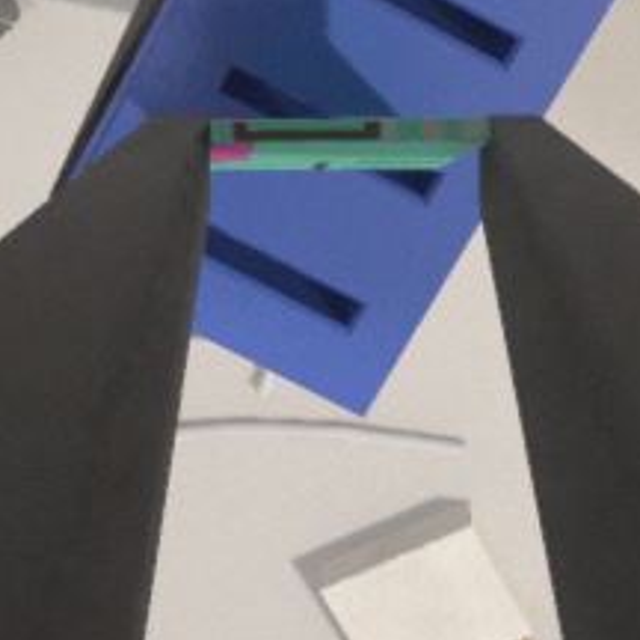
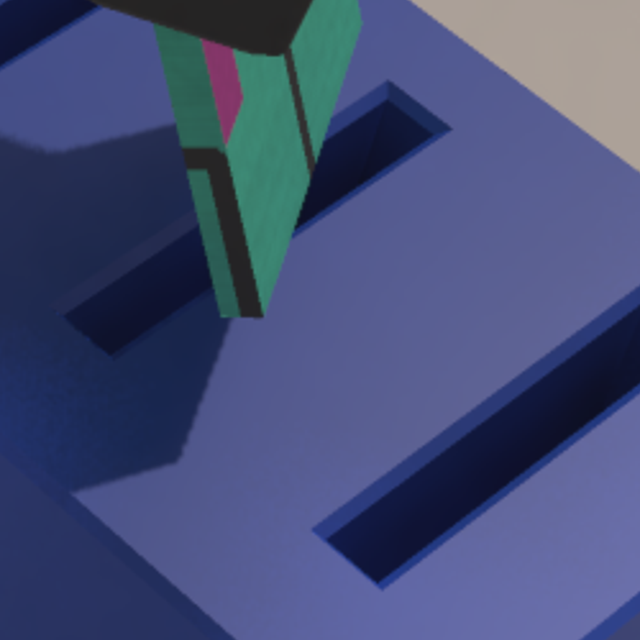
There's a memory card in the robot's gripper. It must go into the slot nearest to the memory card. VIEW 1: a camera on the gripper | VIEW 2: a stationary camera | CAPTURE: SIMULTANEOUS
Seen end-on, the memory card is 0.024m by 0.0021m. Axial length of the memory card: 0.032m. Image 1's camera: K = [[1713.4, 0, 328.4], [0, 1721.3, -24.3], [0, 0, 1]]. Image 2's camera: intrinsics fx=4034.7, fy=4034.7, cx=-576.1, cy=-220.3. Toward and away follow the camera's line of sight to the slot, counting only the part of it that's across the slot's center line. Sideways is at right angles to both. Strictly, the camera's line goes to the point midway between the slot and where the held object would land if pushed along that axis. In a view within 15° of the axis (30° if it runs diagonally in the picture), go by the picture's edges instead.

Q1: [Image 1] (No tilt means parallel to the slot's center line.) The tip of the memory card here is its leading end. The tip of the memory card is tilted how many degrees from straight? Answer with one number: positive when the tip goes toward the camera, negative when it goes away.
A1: -23.5°
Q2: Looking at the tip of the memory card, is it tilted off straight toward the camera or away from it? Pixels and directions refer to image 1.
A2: Away
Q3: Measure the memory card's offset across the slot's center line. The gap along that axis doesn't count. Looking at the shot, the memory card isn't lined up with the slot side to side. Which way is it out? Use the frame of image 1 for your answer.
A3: Left
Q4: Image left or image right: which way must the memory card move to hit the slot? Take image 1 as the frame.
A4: Image right
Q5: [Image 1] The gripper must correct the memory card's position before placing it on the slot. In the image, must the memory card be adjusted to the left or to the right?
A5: To the right
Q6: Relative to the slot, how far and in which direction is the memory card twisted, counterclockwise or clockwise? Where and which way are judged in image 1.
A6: It's twisted 28.7° counterclockwise.
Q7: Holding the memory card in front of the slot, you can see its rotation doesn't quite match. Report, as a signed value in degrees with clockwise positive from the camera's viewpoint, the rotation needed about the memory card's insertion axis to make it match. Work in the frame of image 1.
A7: +28.7 degrees
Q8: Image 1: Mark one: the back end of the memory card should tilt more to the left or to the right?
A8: left
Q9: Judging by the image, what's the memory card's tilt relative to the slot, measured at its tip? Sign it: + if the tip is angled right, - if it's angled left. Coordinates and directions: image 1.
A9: -4.6°
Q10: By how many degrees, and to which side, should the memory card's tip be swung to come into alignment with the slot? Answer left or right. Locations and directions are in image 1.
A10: 4.6 degrees, right
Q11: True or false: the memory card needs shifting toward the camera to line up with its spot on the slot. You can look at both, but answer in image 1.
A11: True
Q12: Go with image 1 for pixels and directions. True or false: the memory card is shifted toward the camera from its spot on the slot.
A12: False
